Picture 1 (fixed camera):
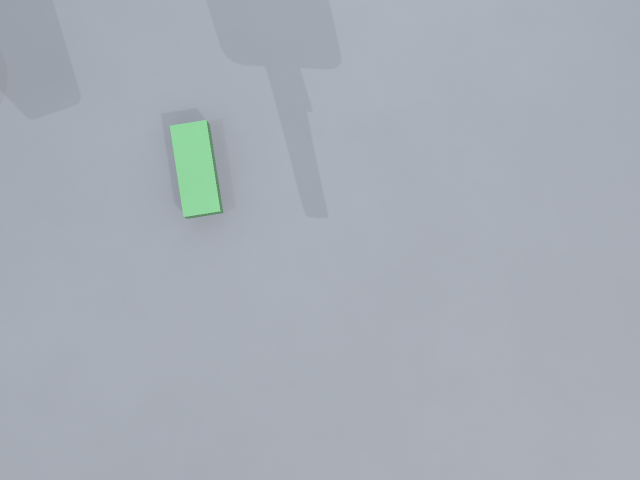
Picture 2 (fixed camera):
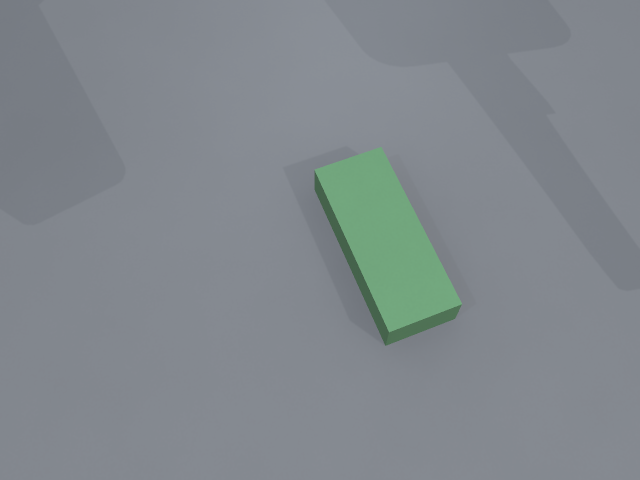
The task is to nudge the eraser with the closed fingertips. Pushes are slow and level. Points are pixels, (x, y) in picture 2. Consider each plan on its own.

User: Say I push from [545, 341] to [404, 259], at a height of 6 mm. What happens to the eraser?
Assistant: It slides, and turns clockwise by about 15° (seen from above).

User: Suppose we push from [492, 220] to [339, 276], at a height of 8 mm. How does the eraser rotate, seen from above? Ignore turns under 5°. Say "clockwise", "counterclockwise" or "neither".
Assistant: clockwise

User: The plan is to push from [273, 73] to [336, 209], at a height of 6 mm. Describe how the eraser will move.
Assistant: It slides, and turns counterclockwise by about 10° (seen from above).

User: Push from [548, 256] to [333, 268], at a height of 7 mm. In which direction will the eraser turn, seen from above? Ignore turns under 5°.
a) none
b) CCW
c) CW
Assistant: c

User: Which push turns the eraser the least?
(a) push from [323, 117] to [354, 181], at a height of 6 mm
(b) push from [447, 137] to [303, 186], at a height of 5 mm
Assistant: (a)

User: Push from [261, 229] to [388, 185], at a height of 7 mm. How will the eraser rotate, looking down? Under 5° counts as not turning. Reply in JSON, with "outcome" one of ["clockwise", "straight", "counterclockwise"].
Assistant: {"outcome": "clockwise"}

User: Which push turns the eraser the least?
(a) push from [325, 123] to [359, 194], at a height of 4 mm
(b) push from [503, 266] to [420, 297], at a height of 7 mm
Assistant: (a)
